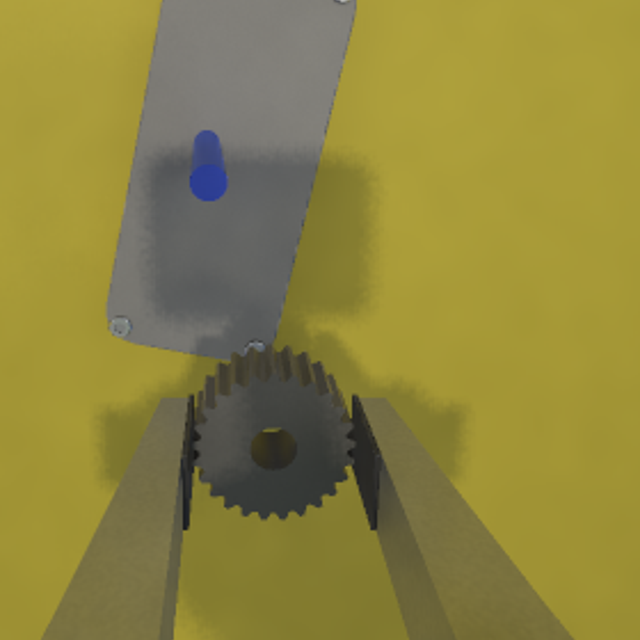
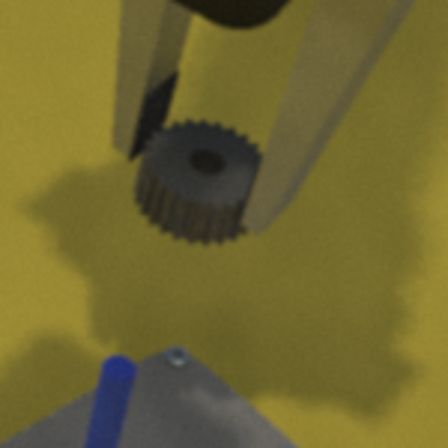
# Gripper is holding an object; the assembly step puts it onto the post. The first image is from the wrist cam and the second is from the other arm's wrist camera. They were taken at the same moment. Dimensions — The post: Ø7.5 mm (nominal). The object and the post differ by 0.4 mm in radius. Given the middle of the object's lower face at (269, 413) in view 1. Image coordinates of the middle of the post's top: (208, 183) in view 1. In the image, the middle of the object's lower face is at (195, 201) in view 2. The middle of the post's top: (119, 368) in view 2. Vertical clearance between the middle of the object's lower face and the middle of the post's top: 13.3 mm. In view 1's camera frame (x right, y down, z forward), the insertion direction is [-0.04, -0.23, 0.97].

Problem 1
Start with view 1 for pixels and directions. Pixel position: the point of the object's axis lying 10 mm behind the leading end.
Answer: (273, 443)
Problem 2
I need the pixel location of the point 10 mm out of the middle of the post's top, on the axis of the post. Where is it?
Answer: (209, 193)
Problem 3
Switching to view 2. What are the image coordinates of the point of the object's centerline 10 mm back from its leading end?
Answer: (205, 168)
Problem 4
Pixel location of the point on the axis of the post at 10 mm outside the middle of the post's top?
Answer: (126, 336)
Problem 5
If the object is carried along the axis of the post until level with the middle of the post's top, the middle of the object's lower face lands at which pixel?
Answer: (184, 244)
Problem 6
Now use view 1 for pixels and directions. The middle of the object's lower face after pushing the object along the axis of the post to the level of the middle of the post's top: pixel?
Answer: (263, 379)
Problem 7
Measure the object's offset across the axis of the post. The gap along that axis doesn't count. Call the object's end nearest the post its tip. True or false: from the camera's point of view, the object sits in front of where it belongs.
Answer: False
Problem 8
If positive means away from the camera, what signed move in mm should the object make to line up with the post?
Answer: -44 mm
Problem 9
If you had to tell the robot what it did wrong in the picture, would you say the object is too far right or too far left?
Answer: I'd say it's too far right.
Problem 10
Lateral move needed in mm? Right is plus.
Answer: -5 mm
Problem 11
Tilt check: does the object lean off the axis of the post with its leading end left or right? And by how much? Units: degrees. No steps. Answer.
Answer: 2.2° right
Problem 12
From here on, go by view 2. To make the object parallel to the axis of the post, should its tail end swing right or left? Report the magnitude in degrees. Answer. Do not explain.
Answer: 1.9° left
